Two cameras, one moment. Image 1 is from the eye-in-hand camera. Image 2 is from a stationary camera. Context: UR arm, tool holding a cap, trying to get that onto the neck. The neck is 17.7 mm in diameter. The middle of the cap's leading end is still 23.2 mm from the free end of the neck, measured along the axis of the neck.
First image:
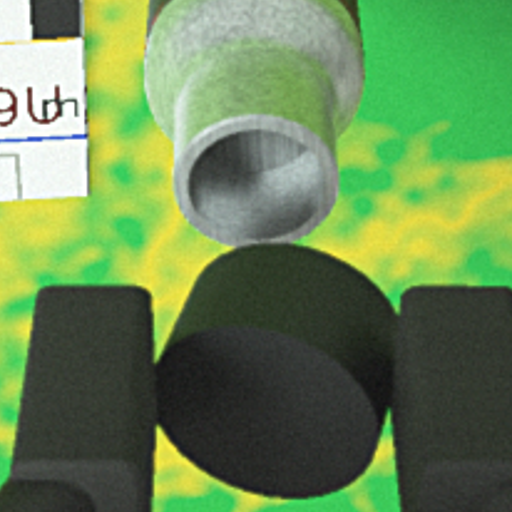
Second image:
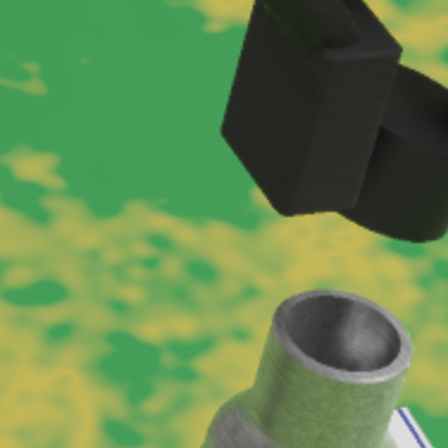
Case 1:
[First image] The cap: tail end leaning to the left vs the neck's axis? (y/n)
Yes

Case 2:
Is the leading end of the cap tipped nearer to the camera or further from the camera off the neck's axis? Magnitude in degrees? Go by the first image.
0°

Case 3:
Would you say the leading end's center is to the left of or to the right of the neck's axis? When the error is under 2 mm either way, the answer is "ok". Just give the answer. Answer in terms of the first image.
Right

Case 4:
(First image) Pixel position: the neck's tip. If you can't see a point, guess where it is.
(256, 186)

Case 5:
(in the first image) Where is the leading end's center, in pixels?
(295, 329)

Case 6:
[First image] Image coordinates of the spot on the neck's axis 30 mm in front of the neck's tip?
(259, 381)

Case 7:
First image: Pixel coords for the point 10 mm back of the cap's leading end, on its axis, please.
(268, 401)

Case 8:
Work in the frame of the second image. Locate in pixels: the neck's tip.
(343, 333)

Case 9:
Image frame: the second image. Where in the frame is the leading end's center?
(366, 189)

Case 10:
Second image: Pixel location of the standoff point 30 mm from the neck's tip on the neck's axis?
(404, 138)

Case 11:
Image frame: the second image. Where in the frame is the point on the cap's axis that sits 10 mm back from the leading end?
(406, 120)

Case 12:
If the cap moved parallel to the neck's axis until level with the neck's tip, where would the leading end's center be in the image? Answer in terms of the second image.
(319, 339)

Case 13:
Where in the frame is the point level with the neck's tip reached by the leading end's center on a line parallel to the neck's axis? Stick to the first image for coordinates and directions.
(289, 183)

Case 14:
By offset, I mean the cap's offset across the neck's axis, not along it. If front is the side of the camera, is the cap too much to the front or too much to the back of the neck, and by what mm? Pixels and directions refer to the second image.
Too much to the front, 2.5 mm.
